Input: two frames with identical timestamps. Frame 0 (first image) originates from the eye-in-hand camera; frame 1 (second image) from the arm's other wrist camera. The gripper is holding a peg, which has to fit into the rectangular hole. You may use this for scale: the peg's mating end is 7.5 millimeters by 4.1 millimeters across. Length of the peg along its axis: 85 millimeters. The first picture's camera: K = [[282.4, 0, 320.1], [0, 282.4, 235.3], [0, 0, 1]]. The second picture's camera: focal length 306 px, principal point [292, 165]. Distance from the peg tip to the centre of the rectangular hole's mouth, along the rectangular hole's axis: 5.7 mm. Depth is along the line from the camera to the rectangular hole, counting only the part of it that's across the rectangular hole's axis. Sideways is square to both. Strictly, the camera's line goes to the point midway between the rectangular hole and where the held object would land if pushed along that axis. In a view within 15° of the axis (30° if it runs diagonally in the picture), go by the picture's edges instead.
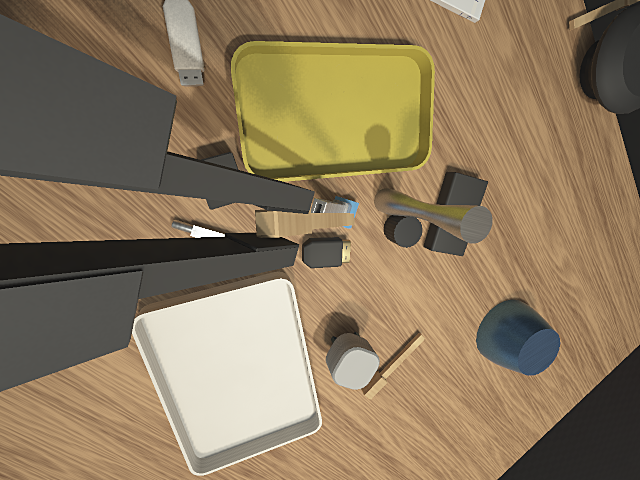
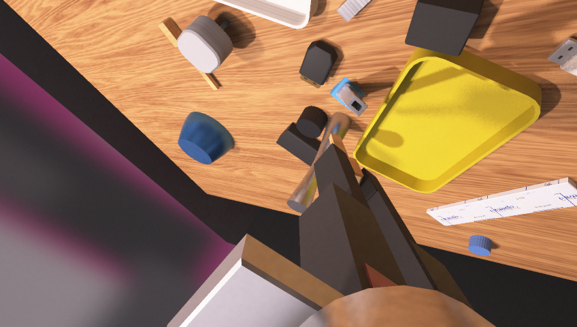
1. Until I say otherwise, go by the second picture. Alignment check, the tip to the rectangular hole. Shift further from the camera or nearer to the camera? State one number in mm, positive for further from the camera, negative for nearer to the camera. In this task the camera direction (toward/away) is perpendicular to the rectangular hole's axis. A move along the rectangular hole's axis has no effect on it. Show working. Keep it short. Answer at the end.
The second picture: tip at [334, 137], rectangular hole at [357, 105]
The first picture: tip at [351, 219], rectangular hole at [317, 209]
Let g be the gap along the axis, d the offset away from the second picture's camera, and s the offset to the right in the second picture
s ≈ -24.9 mm
In the second picture it looks 8.0 mm out along the axis: 0.28 g + 0.94 d + 0.18 s = 8.0
In the first picture it looks -21.9 mm out along the axis: 0.44 g - 0.49 d + 0.76 s = -21.9
Solving: g = 6.0 mm, d = 11.5 mm
So: -11.5

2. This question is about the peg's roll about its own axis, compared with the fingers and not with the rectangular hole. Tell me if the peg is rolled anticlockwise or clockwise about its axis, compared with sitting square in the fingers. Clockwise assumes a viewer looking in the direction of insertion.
Anticlockwise

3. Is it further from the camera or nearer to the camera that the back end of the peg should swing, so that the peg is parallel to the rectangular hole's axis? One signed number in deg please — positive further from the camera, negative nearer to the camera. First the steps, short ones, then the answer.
If it were straight, the peg would be seen about 19° from end-on
It's seen about 16° from end-on
Its back end leans 19 - 16 = 3° nearer to the camera, so its tip points further from the camera
So: 3

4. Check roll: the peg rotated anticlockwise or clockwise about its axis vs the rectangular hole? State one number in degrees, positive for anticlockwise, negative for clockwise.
21
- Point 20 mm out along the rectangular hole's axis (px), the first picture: [303, 207]
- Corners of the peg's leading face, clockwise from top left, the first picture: [348, 213], [354, 213], [354, 225], [348, 225]
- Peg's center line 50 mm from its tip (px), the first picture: [312, 221]
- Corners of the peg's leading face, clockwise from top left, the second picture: [330, 132], [340, 136], [338, 141], [328, 138]
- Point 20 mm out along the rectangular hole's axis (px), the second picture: [362, 112]
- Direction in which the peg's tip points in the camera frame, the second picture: [0.04, -0.35, 0.94]
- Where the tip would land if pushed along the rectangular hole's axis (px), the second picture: [333, 134]
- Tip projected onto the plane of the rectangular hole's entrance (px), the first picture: [354, 219]

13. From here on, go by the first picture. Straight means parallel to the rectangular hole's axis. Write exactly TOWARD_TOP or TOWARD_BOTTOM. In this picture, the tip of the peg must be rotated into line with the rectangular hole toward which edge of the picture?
TOWARD_BOTTOM

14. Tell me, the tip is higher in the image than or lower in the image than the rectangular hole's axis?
Lower

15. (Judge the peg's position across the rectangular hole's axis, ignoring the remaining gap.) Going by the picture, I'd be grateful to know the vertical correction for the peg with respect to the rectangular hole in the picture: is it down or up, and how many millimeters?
Up, 4.5 mm
